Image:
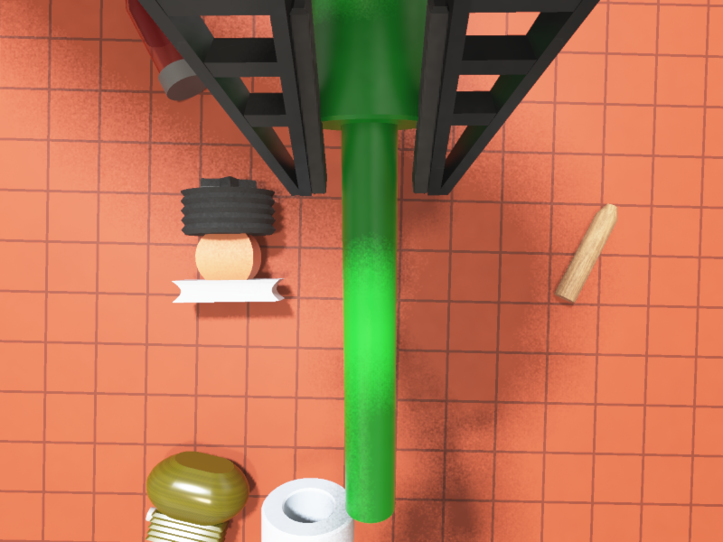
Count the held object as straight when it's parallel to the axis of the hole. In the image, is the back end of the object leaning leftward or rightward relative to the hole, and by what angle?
Leftward, 3°
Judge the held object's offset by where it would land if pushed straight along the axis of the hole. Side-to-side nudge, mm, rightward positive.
-10.4 mm
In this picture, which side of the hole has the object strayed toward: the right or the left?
It has strayed toward the right.
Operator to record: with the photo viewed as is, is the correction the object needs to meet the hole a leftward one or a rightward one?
Leftward
